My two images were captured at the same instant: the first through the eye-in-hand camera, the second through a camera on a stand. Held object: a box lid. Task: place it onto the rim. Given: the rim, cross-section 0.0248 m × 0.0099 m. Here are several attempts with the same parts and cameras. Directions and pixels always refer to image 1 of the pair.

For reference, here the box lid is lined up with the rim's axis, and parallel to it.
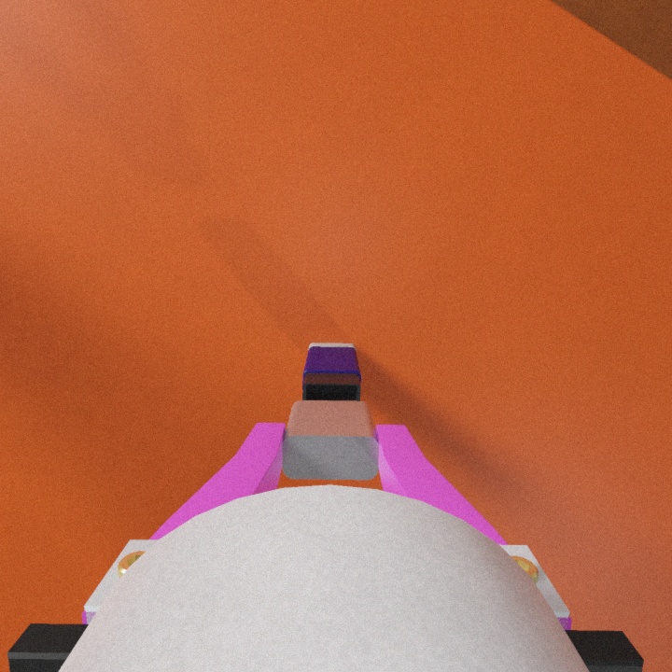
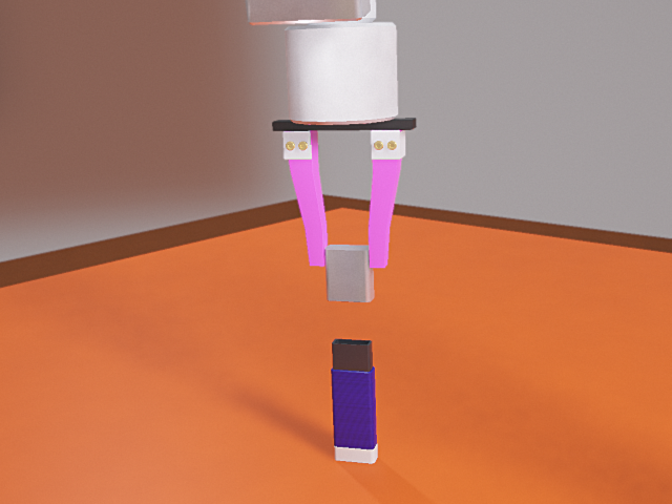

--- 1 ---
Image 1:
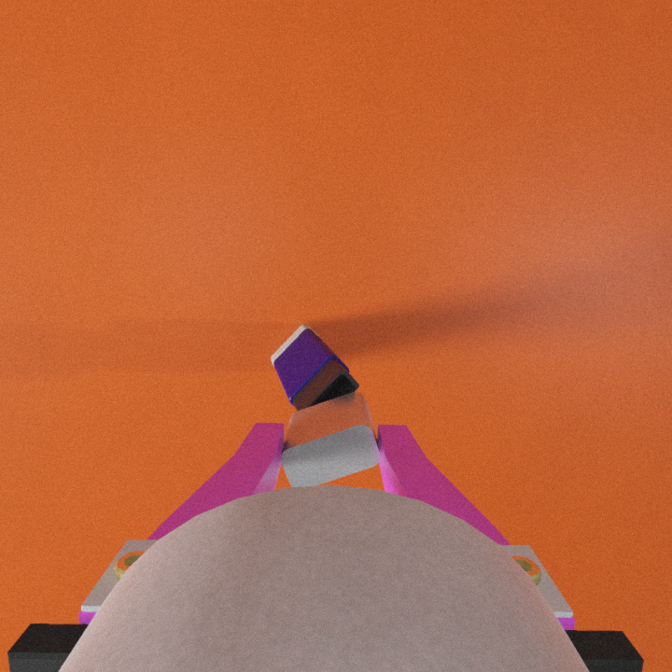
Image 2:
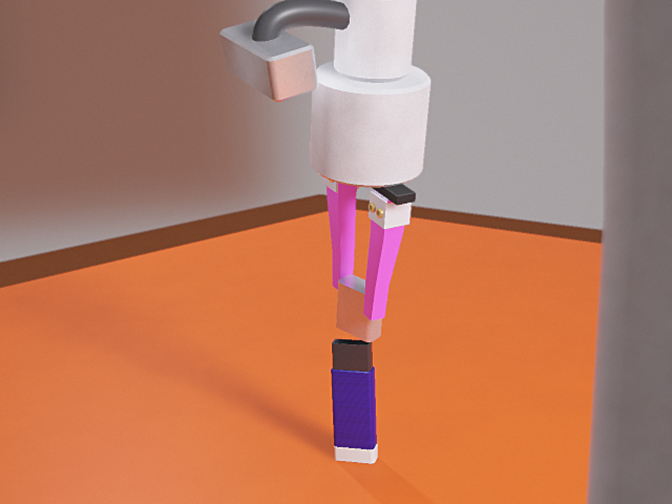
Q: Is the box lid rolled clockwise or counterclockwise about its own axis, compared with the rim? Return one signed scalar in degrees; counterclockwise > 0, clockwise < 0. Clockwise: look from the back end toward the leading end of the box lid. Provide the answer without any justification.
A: -25.1

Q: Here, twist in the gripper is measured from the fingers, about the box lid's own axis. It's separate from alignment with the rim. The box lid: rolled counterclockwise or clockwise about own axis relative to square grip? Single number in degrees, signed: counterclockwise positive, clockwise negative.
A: 20.6

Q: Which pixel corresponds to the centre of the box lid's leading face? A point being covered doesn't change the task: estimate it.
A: [331, 418]

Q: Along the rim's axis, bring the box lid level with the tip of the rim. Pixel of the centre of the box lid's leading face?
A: [326, 411]

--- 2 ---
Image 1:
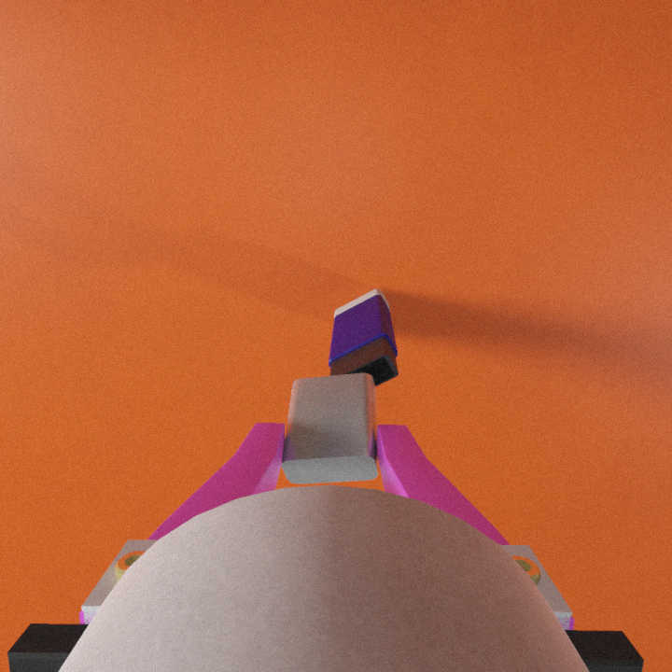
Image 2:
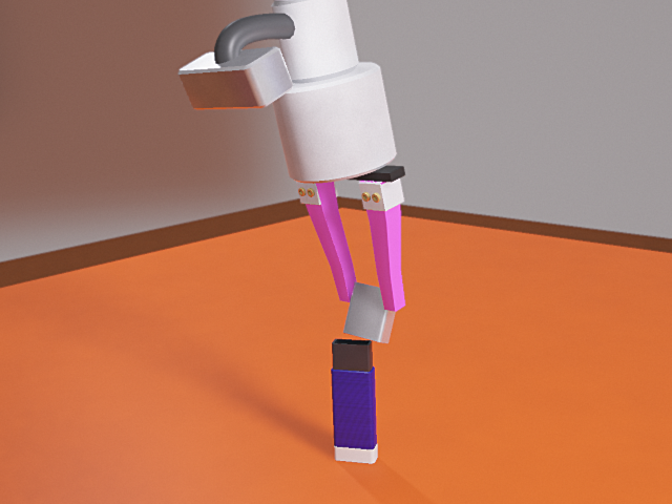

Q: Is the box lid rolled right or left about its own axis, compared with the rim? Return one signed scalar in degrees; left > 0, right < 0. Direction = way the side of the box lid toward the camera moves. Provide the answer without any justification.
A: -20.1

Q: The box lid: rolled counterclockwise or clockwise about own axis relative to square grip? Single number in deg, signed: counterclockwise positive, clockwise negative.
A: 11.4

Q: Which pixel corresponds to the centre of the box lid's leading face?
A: [334, 388]

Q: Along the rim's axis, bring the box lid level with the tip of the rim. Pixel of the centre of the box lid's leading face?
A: [335, 382]

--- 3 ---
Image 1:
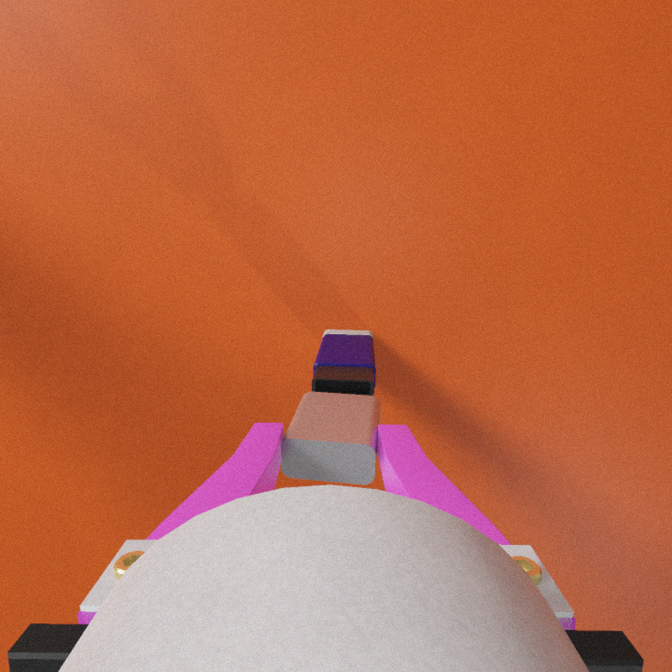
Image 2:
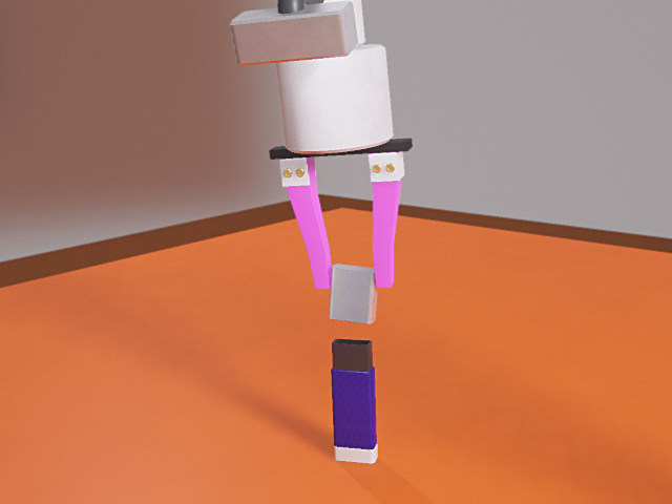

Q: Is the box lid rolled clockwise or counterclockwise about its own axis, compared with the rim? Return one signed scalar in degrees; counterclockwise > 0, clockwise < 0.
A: 0.0

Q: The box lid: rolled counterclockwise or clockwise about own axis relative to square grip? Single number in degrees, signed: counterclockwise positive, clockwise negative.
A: 0.6

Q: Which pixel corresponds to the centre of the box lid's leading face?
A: [341, 410]

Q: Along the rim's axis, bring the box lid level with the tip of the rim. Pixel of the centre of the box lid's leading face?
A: [342, 396]
